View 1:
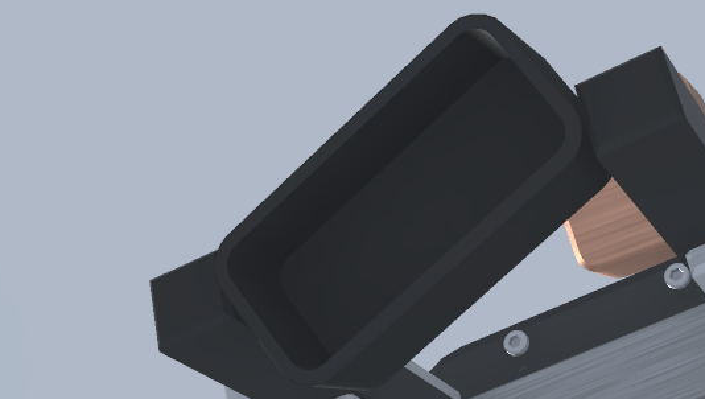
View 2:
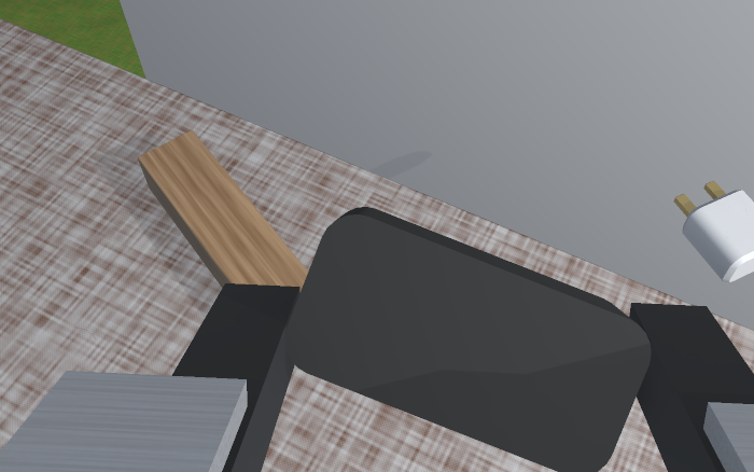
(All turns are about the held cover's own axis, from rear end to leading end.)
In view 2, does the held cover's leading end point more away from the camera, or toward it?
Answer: Away

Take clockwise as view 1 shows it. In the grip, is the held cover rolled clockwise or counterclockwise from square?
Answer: Counterclockwise

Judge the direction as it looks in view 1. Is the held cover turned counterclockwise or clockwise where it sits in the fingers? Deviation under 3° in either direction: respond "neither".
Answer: Counterclockwise

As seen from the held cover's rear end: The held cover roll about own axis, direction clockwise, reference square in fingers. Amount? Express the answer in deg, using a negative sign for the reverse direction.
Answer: 18.8

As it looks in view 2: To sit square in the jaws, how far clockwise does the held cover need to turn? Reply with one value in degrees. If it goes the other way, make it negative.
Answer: -18.8
